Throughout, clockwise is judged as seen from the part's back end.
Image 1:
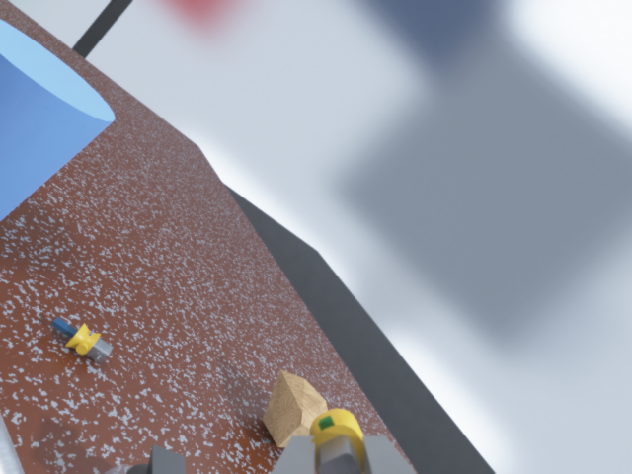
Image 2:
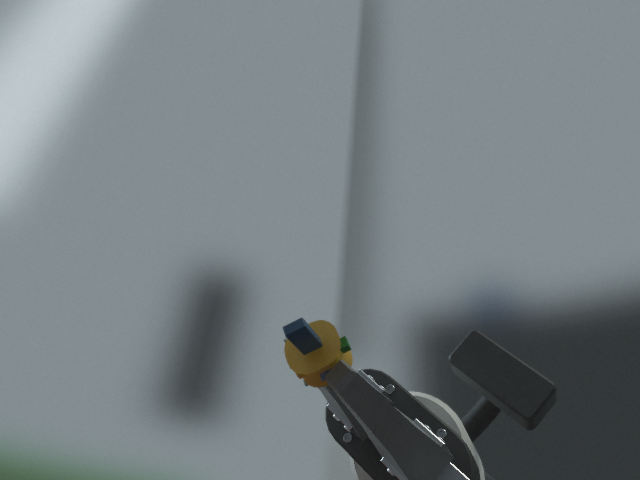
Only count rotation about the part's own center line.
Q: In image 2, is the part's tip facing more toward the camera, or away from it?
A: Toward

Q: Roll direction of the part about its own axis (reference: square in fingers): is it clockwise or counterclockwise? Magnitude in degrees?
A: Counterclockwise, 25°

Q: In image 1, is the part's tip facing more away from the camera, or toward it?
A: Away
